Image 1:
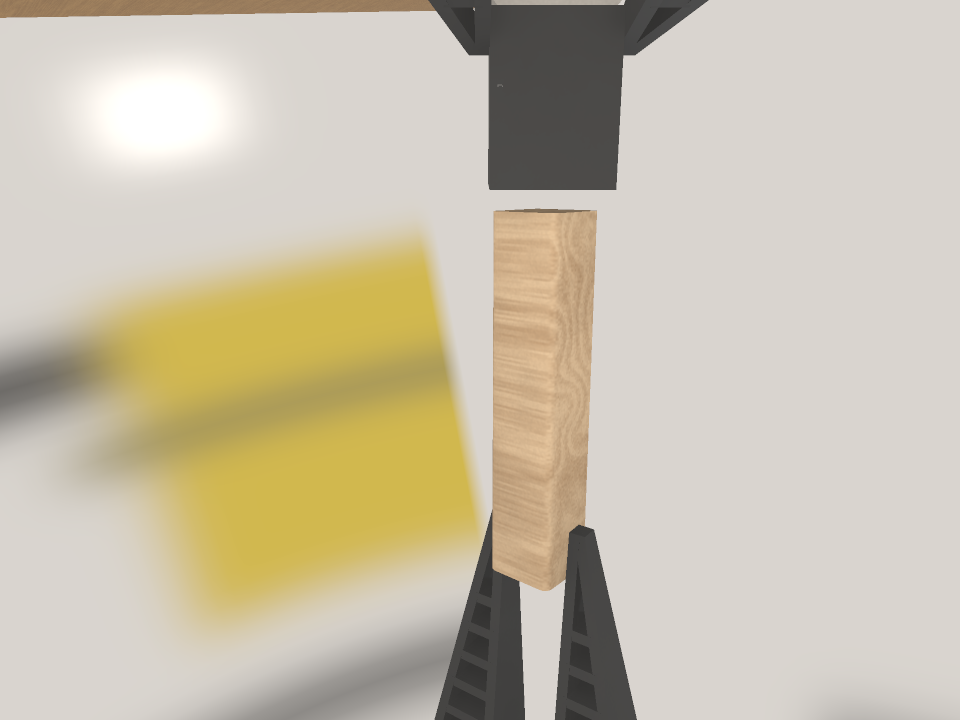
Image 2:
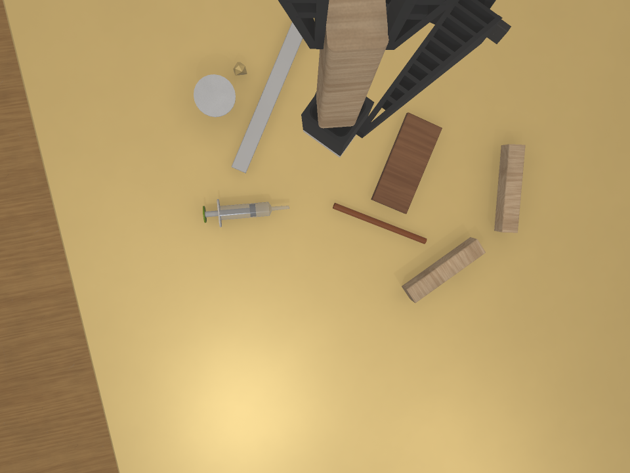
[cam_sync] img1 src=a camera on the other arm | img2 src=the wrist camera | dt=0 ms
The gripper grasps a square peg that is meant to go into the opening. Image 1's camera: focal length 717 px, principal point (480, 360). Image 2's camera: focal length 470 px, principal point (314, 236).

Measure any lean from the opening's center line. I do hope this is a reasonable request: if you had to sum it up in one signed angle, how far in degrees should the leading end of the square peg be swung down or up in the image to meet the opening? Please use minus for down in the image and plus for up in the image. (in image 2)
+2°
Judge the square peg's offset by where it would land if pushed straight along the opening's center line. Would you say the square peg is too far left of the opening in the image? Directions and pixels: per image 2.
Yes
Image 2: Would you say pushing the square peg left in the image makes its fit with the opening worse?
Yes
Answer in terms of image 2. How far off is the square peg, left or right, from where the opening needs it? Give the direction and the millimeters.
1 mm left
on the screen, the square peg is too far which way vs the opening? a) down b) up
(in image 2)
a
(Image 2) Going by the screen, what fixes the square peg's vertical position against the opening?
Bring it higher
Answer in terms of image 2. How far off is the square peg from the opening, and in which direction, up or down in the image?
2 mm down
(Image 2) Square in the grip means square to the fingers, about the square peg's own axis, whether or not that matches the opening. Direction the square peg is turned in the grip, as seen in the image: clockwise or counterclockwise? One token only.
counterclockwise
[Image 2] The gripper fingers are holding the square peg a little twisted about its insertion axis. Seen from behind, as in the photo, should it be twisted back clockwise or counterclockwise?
Clockwise
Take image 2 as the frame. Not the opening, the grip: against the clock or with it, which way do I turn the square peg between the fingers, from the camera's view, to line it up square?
with
